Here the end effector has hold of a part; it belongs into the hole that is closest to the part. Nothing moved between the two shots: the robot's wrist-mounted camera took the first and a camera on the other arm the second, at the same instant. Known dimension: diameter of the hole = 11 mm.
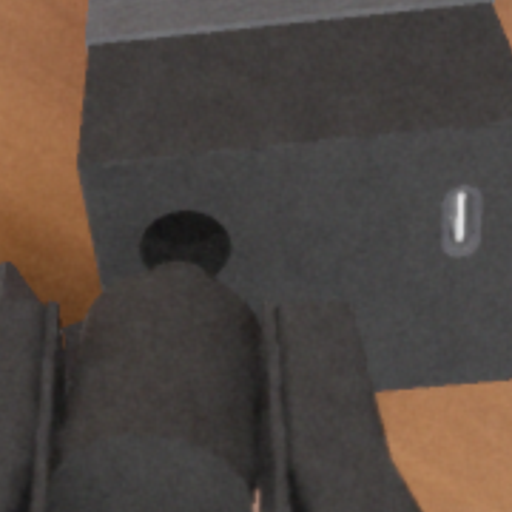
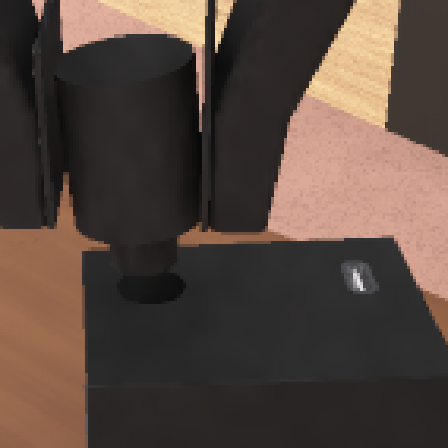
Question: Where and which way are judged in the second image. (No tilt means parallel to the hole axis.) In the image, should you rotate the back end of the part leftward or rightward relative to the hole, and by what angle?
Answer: Rightward, 5.2°

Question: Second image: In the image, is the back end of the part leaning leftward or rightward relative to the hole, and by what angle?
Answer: Leftward, 5.2°

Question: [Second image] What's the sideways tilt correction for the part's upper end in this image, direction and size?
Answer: Right, 5.2°

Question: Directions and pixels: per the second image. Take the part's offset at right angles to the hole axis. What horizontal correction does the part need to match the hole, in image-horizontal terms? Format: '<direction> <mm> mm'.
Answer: right 0.9 mm

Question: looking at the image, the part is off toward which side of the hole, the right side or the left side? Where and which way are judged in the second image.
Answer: the left side

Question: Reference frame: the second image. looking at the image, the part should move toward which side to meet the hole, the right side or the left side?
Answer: the right side

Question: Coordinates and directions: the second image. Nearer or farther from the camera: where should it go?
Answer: farther
